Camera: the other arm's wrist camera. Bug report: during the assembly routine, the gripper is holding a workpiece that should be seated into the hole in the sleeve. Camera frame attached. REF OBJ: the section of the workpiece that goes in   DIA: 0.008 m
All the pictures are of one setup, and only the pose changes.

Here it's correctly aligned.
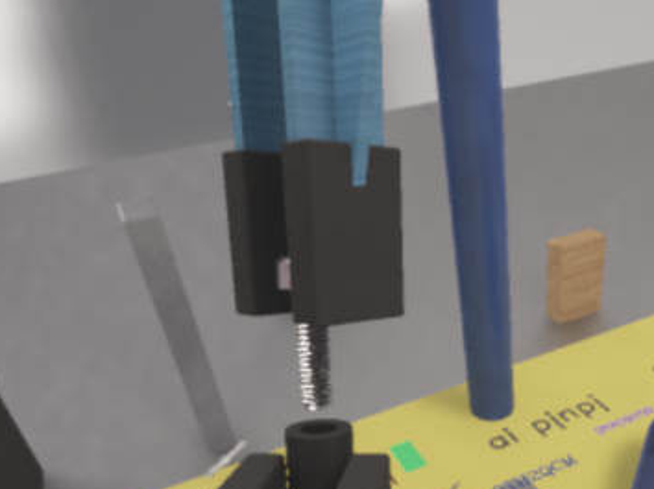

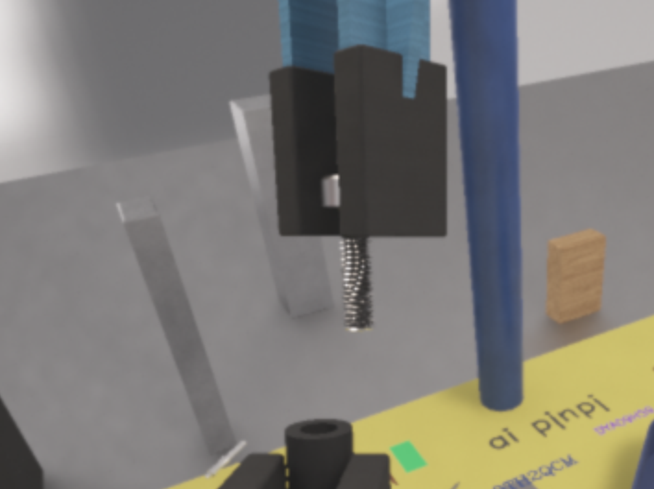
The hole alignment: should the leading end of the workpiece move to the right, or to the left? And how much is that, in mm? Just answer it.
left, 11.0 mm

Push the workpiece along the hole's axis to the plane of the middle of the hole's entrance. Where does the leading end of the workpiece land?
(363, 420)

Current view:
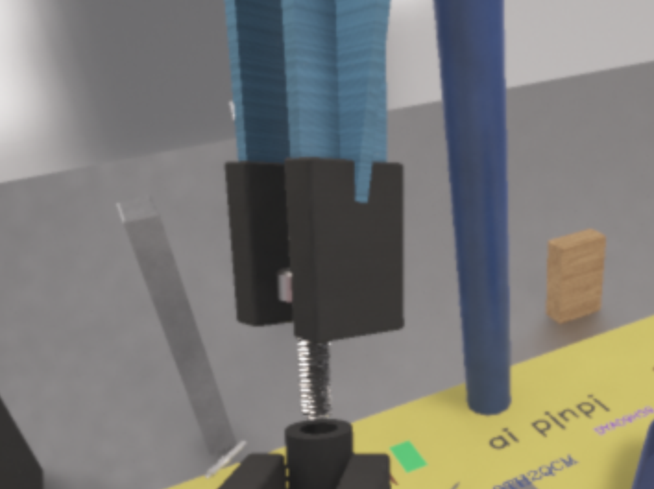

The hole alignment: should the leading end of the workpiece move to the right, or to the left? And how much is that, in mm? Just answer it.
right, 0.3 mm

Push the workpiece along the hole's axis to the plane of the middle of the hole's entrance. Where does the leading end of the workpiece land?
(317, 426)

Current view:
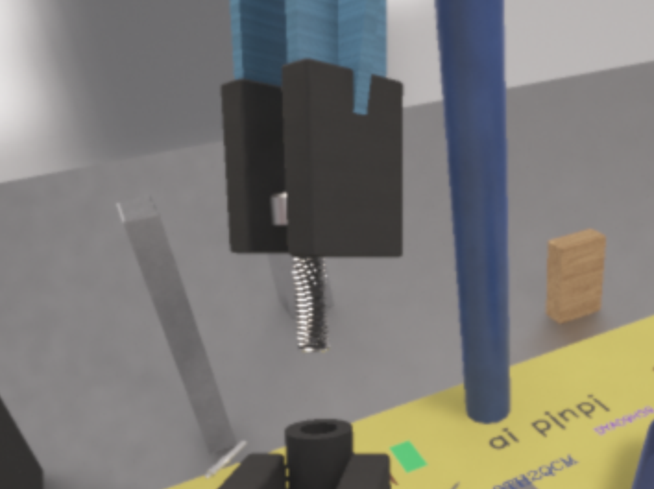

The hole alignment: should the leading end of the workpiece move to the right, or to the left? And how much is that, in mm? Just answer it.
right, 0.1 mm

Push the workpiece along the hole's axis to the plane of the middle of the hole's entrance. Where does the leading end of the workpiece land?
(318, 428)

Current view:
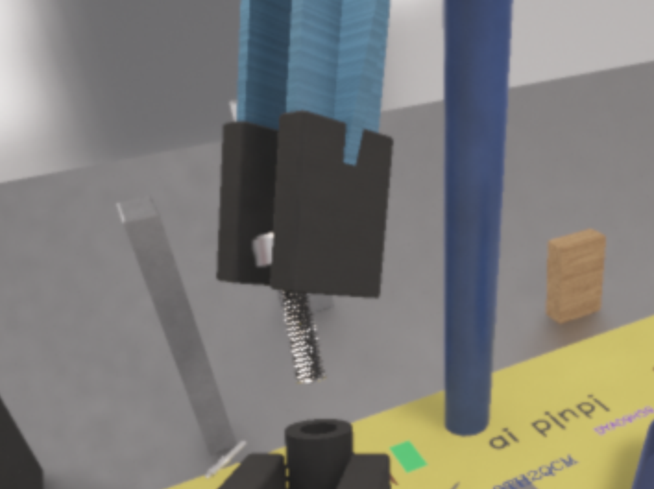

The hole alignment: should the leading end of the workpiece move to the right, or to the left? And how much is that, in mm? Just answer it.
right, 1.1 mm

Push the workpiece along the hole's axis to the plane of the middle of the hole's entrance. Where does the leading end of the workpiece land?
(314, 425)

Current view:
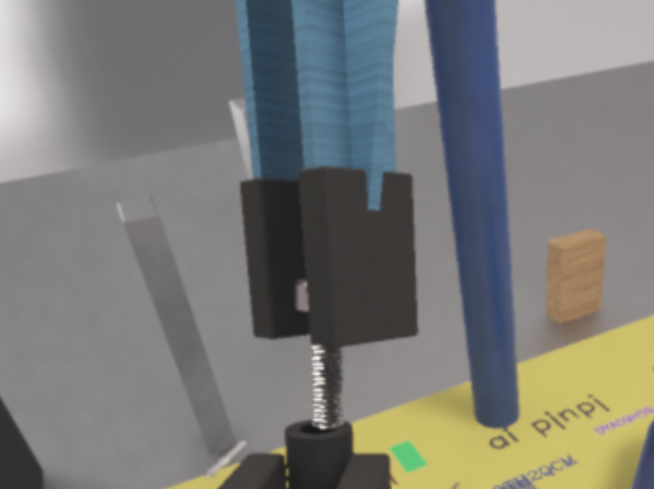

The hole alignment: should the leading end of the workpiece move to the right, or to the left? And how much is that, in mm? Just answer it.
left, 2.3 mm

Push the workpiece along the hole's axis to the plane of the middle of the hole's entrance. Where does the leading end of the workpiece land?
(328, 425)

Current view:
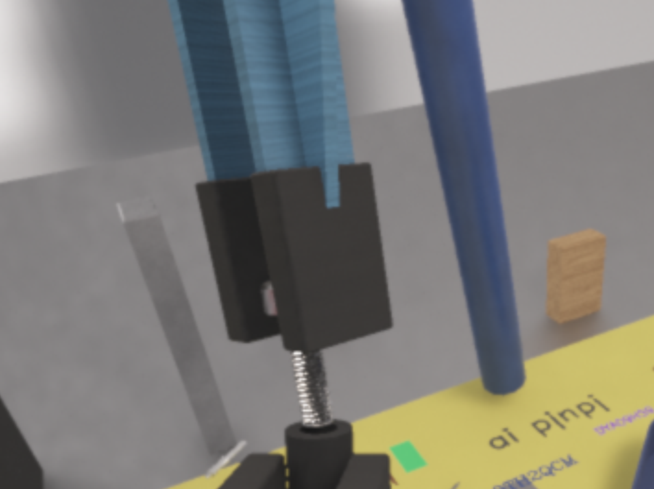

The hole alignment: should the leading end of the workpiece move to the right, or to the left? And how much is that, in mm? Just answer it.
left, 0.1 mm

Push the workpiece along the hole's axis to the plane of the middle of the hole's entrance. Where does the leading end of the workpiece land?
(319, 426)

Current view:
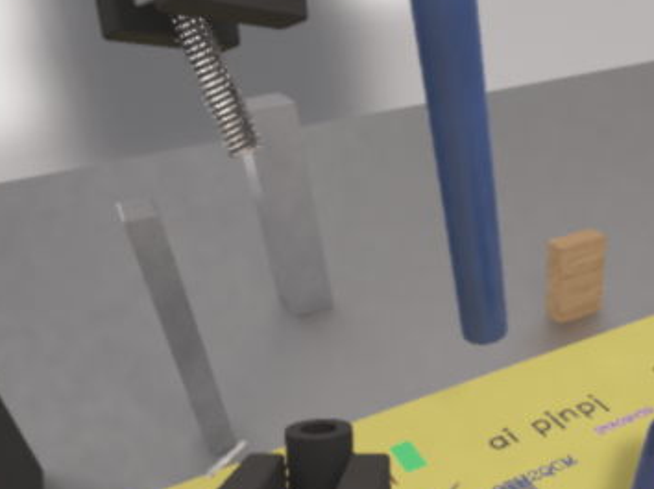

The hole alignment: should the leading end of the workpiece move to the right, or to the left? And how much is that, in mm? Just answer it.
right, 11.4 mm

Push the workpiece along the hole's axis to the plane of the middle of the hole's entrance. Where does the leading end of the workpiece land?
(270, 442)
